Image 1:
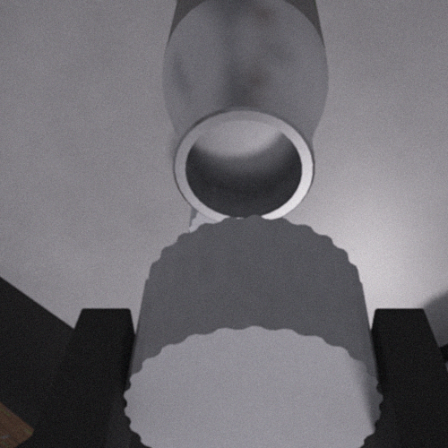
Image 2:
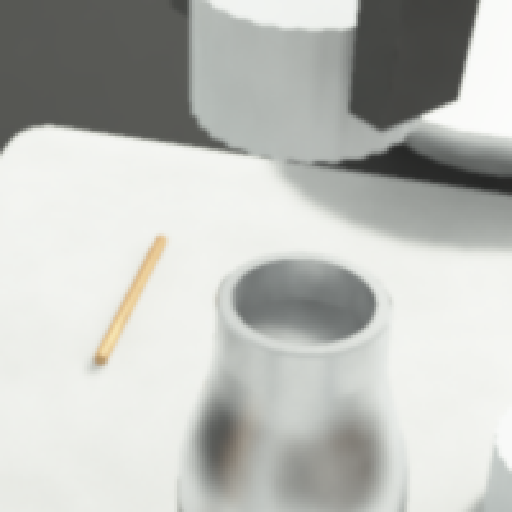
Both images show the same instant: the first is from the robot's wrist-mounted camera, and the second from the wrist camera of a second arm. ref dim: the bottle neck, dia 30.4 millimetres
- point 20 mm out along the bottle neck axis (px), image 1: (242, 232)
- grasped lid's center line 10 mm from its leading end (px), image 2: (308, 45)
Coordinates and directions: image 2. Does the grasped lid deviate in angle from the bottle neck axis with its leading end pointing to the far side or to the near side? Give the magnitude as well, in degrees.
0°
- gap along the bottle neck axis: 39 mm
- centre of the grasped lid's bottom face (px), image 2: (305, 101)
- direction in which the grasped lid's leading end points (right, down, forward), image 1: [0.00, -0.66, 0.75]
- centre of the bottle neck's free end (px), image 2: (303, 299)
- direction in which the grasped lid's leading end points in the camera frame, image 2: [0.07, 0.81, 0.58]
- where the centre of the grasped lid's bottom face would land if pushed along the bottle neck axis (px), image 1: (253, 169)
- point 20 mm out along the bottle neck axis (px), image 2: (309, 203)
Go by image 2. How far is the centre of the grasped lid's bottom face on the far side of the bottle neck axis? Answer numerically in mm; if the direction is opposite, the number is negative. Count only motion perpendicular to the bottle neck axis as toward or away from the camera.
1
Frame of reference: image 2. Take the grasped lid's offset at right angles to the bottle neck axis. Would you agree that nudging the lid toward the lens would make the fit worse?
No
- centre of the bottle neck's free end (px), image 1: (243, 172)
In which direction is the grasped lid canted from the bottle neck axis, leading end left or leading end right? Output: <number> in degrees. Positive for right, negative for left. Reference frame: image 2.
0
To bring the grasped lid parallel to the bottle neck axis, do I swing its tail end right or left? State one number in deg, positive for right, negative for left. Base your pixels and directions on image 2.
0
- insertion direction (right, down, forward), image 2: [0.06, 0.82, 0.57]
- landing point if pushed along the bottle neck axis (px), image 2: (293, 295)
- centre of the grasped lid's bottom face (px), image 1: (253, 301)
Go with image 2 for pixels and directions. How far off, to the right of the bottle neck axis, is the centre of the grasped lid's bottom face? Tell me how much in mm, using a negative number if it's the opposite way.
-2
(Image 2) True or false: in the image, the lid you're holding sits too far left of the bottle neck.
True
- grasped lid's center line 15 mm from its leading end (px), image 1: (253, 373)
